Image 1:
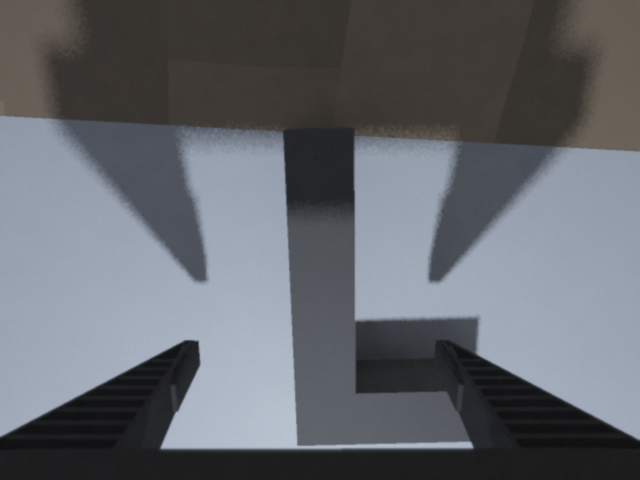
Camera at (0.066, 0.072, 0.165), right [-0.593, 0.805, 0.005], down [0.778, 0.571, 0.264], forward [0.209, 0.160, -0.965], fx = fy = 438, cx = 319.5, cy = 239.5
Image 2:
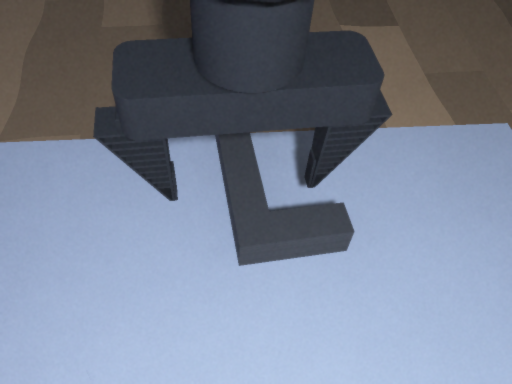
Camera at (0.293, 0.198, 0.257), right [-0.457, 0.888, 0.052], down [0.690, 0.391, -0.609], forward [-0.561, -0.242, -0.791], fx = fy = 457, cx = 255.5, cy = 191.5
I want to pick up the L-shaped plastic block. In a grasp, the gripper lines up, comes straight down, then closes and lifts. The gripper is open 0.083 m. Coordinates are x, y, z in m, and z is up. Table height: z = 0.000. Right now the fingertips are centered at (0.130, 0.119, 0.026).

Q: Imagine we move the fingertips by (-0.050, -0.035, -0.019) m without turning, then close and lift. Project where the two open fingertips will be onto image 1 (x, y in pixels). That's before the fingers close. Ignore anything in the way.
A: (206, 173) and (437, 173)

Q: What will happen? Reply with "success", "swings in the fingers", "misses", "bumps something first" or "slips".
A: success
